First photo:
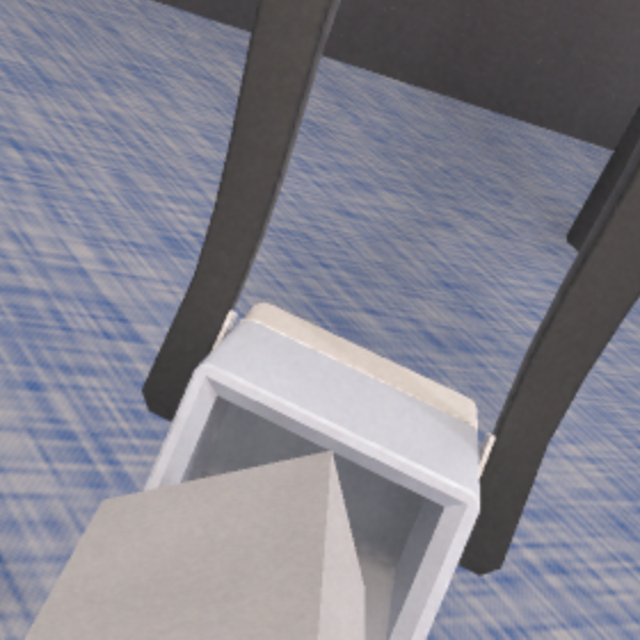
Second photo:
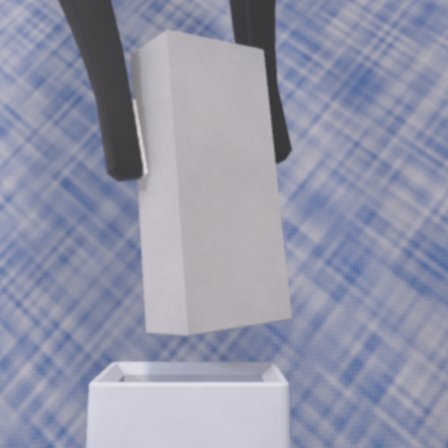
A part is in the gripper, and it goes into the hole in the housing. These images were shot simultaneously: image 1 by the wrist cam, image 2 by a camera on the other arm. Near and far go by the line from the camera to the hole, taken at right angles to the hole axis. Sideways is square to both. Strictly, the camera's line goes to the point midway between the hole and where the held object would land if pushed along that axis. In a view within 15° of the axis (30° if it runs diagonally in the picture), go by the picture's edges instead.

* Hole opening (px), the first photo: (296, 527)
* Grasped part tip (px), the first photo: (232, 543)
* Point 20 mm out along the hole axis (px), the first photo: (271, 593)
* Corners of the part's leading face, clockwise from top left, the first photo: (103, 499), (331, 449), (364, 588), (133, 636)
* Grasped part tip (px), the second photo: (220, 326)
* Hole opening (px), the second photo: (191, 371)
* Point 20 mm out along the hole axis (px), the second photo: (191, 268)
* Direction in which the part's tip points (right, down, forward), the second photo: [0.08, 0.98, -0.21]
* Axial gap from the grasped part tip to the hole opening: 8.4 mm
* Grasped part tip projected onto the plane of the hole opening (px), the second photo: (220, 370)
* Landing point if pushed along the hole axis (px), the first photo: (245, 518)
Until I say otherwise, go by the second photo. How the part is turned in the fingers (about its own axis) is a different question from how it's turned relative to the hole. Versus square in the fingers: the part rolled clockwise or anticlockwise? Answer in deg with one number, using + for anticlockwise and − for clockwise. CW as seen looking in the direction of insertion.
13
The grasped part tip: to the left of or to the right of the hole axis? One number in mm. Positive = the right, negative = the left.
5.8
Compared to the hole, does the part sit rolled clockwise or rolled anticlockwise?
Anticlockwise
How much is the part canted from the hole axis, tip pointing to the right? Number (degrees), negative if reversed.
5
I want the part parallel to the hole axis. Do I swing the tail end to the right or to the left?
Right
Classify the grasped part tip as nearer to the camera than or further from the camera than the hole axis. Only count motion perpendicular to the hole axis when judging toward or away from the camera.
Further
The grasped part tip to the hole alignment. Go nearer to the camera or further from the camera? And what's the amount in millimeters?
Nearer, 1.7 mm
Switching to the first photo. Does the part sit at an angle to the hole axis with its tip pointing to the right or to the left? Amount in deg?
Left, 5°
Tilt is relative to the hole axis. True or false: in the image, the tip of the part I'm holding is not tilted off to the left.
False
